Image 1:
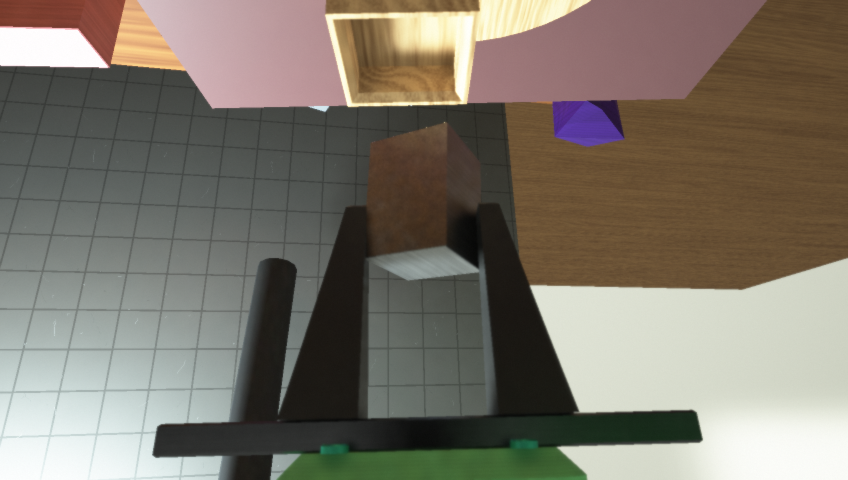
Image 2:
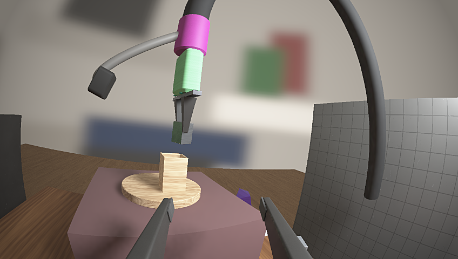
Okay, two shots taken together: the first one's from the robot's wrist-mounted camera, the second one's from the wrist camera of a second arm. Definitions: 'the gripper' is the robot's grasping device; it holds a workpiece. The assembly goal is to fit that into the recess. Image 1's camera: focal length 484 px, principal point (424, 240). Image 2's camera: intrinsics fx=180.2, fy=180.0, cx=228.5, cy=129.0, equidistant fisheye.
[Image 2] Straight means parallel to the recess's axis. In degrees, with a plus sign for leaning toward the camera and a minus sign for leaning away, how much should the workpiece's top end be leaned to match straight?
-3°
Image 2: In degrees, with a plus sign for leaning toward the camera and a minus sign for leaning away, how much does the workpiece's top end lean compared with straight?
+3°
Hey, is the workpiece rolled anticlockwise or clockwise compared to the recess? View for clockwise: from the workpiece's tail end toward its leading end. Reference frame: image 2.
anticlockwise
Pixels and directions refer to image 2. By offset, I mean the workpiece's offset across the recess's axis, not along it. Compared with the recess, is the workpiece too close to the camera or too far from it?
Too far
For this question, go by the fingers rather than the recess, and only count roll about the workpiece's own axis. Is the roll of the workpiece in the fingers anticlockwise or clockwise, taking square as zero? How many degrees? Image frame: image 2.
anticlockwise, 28°
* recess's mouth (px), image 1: (405, 65)
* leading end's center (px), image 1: (427, 152)
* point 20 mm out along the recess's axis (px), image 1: (406, 135)
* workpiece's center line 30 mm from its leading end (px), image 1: (424, 265)
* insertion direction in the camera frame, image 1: [-0.03, -0.94, 0.33]
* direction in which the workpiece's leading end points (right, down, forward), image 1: [0.02, -0.94, 0.34]
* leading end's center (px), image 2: (181, 142)
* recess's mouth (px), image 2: (173, 155)
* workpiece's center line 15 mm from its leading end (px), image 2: (182, 132)
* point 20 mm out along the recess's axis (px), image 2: (174, 141)
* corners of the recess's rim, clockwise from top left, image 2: (162, 153), (180, 154), (185, 157), (166, 156)
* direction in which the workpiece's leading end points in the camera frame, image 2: [-0.14, 0.99, 0.05]
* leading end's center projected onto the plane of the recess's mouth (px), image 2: (179, 155)
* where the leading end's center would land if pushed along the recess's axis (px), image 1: (425, 92)
